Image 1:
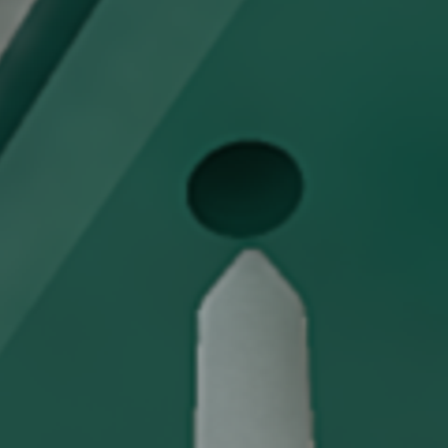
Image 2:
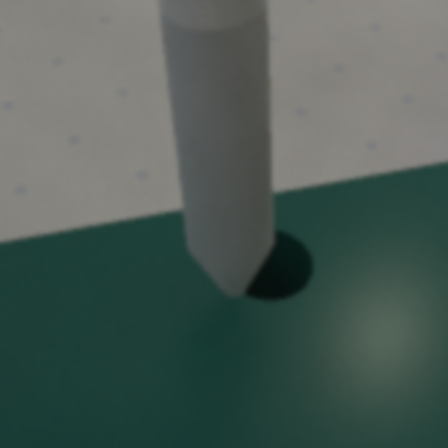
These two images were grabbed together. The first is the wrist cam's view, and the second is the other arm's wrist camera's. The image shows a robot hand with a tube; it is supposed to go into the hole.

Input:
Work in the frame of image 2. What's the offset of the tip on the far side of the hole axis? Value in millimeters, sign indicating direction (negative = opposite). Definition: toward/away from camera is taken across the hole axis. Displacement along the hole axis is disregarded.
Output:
-7
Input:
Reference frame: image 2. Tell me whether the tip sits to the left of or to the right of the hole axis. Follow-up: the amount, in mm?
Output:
4 mm left
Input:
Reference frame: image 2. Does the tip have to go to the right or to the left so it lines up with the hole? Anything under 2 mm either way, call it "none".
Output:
right
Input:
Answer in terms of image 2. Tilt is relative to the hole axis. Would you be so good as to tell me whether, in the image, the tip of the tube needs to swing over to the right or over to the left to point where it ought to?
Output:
It needs to swing 6° over to the left.
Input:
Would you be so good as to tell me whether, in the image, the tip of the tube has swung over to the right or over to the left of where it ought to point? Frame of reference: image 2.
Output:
It has swung 6° over to the right.
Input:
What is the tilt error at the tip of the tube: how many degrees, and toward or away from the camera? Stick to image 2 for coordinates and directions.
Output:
3° toward the camera
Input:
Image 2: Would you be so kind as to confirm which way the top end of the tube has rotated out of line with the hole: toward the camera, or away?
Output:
Away
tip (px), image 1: (251, 259)
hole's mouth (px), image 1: (245, 190)
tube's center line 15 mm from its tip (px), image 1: (253, 351)
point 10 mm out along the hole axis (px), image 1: (257, 246)
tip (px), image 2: (234, 289)
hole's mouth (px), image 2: (267, 263)
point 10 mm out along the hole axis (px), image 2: (273, 215)
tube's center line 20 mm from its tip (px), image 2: (225, 176)
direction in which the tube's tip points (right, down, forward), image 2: [0.04, 0.62, 0.78]
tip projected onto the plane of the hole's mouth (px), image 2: (233, 298)
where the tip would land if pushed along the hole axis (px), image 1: (249, 248)
